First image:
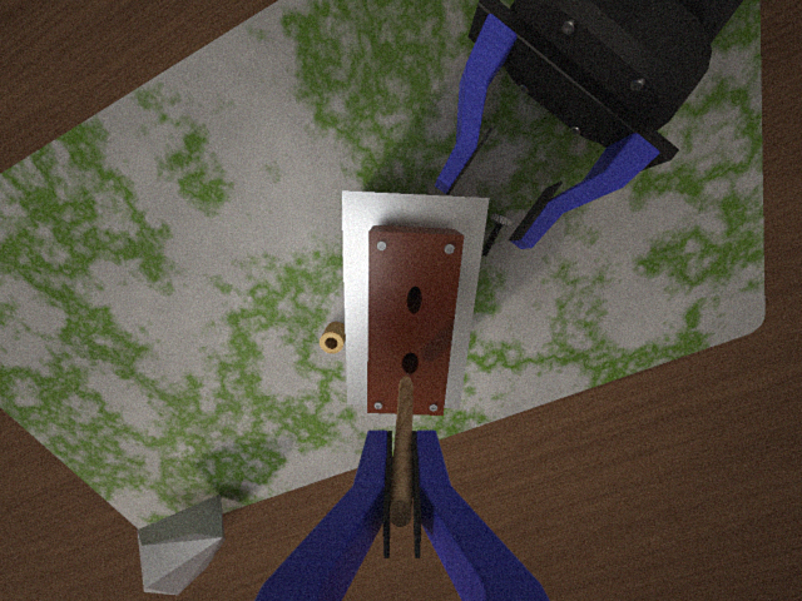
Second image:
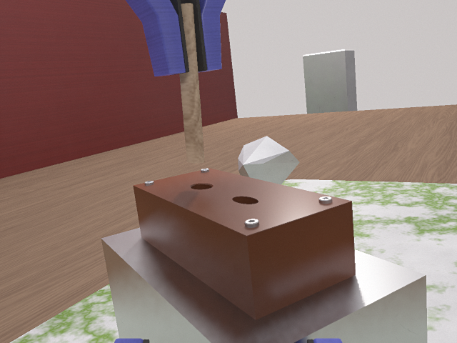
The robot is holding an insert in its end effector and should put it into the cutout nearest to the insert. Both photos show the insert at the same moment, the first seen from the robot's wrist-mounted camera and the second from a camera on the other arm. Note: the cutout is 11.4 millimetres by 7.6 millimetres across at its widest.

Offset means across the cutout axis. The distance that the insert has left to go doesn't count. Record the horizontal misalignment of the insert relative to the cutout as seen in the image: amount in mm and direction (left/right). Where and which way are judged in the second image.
0.9 mm left

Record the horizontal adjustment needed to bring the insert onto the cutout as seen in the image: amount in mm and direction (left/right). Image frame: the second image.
0.9 mm right

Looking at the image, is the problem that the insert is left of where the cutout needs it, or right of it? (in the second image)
It's left of it.

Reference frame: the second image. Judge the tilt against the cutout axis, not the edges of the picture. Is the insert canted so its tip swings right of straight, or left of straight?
Left

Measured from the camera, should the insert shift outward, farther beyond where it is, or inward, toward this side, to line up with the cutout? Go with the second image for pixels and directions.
Inward

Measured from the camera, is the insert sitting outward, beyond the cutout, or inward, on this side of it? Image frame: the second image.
Outward

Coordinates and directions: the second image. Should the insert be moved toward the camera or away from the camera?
toward the camera
